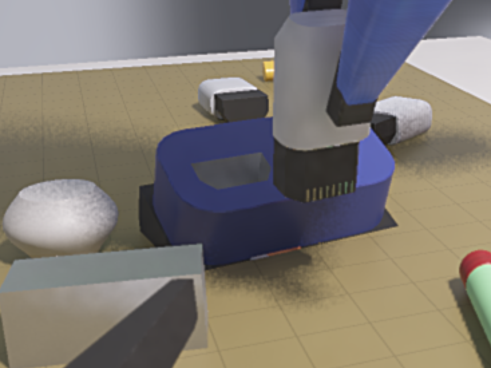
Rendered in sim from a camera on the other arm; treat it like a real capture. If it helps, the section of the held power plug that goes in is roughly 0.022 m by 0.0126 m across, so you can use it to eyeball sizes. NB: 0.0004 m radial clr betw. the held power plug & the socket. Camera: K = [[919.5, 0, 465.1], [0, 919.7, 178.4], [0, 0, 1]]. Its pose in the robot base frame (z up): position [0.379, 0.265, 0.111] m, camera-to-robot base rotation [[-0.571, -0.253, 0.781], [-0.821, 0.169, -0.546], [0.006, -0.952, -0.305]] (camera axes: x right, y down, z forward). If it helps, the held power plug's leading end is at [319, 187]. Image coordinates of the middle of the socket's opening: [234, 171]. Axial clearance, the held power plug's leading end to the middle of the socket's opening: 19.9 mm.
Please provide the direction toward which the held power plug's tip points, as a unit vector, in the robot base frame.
[0.20, -0.01, -0.98]
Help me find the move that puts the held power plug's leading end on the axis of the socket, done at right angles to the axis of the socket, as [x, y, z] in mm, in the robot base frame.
[31.6, 9.1, 14.3]
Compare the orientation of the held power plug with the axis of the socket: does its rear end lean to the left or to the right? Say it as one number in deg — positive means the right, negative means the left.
-7
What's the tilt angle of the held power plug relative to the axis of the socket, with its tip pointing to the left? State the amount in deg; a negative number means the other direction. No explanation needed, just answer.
-7
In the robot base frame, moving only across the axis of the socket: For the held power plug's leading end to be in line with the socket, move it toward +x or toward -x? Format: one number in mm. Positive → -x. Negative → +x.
-32
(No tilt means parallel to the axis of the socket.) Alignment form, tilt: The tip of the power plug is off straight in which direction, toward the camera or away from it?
The tip is off straight by 11° toward the camera.
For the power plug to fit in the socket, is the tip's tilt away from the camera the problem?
No
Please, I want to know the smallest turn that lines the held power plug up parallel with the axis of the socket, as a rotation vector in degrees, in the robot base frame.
[1, -13, 0]
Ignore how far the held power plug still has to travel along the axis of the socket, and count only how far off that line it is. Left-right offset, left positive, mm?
-24 mm
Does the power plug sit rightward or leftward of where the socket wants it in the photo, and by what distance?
Rightward, 24 mm
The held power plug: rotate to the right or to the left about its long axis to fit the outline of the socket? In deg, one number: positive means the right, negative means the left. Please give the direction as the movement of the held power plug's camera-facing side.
0
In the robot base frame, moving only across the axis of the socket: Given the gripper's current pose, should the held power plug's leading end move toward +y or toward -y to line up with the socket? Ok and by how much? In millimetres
+y, 9 mm
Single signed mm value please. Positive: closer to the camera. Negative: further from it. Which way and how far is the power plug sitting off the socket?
26
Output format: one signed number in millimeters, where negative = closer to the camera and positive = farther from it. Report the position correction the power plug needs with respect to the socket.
26
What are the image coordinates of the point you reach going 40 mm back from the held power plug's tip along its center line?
[325, 50]
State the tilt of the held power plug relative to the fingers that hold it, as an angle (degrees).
17 degrees
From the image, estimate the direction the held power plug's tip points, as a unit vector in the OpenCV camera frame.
[-0.11, 0.88, 0.46]
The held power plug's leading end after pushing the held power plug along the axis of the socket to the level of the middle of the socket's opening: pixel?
[309, 240]
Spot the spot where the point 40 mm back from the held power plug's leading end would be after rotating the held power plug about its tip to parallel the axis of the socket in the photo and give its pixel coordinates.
[342, 66]
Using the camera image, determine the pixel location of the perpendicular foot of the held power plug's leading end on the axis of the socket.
[240, 118]
